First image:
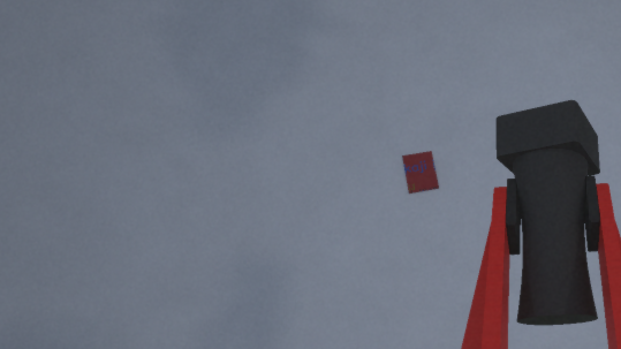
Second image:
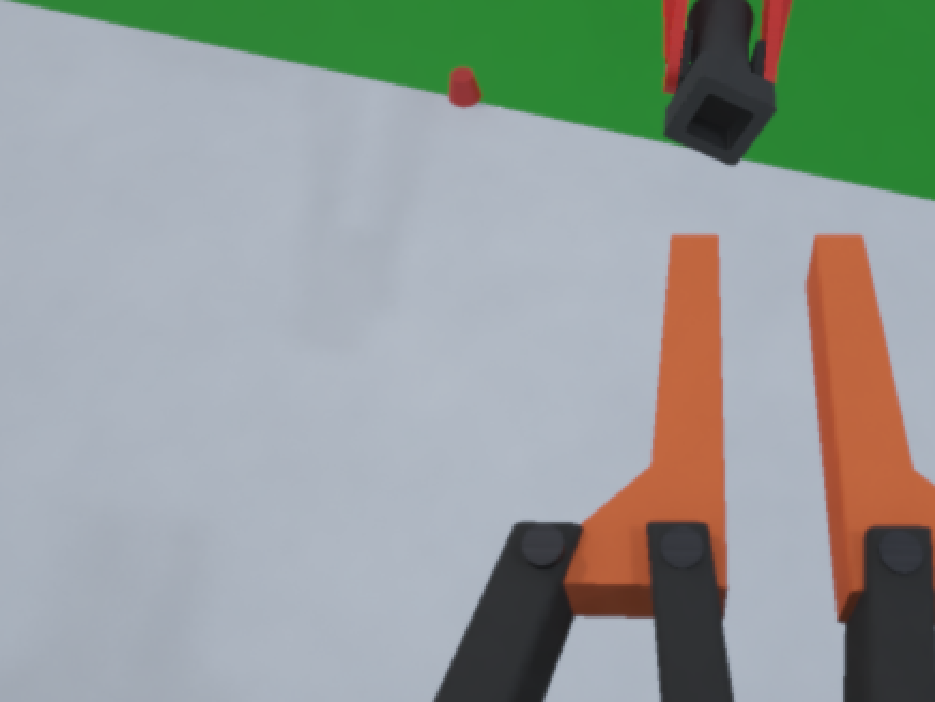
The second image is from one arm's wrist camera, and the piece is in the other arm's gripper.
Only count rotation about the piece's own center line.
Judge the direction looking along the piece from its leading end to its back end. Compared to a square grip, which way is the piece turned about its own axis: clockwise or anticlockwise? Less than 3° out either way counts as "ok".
clockwise

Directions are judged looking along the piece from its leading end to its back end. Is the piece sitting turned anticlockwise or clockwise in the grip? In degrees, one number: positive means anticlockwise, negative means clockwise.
-19.6

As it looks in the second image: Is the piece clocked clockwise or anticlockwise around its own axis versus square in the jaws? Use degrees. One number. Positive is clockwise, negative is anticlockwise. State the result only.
+19.6

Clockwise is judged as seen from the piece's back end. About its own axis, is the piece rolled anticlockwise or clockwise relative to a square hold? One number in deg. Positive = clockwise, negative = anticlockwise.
-19.6
